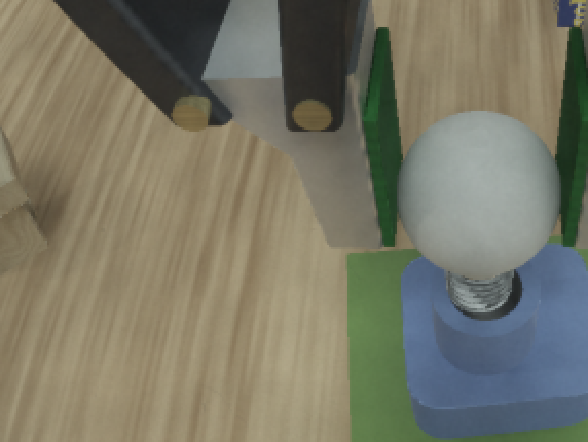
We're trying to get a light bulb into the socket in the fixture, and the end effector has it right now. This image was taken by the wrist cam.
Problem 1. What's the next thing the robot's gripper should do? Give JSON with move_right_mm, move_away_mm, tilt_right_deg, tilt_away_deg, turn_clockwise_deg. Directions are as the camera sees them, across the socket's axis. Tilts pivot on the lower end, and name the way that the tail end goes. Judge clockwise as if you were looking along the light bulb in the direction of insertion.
{"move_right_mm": 1.2, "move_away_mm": -0.2, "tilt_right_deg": 0, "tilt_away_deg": 0, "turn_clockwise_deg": 0}
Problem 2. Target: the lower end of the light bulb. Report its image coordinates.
(479, 286)
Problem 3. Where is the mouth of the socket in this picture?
(485, 288)
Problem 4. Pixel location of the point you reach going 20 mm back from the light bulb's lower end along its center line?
(479, 220)
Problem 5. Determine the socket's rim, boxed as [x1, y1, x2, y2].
[448, 257, 522, 320]
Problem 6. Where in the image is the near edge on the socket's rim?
(485, 320)
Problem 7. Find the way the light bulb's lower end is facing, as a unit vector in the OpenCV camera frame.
[0.00, 0.65, 0.76]
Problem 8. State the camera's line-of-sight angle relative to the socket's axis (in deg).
31.4
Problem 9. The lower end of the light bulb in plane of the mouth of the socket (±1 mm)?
Yes
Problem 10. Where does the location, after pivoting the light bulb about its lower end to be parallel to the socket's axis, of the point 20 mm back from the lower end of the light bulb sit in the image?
(479, 220)
